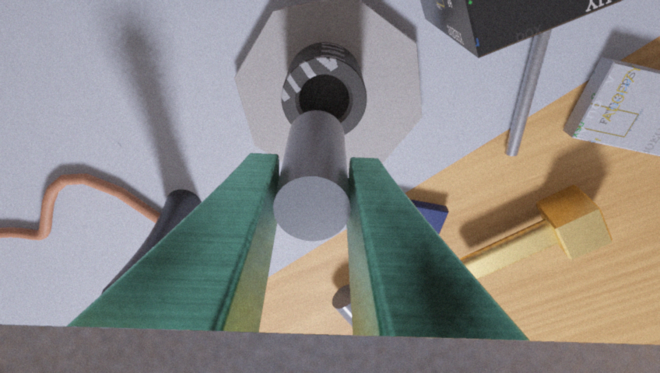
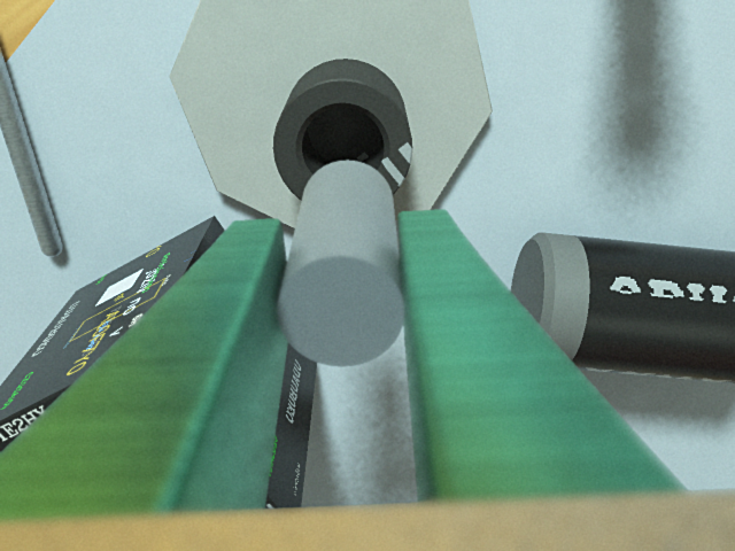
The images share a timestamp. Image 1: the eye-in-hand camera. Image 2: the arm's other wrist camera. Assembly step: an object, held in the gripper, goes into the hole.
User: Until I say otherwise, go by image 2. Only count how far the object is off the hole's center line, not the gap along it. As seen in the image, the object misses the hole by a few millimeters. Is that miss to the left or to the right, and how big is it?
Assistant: To the right, 1.8 mm
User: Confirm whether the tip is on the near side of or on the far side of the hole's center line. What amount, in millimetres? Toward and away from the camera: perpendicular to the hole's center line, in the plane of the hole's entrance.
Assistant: near side, 0.2 mm
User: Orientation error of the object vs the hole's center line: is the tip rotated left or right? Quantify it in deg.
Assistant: 0 degrees
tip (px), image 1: (316, 137)
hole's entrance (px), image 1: (324, 100)
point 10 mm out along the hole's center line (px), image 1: (323, 110)
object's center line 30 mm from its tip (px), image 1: (313, 190)
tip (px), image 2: (347, 204)
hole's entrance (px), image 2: (342, 150)
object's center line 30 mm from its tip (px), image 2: (342, 283)
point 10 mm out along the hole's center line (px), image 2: (341, 164)
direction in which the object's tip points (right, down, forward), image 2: [0.00, -0.45, 0.89]
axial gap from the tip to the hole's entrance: 33.1 mm
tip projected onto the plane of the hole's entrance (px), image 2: (351, 150)
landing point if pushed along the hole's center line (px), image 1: (318, 100)
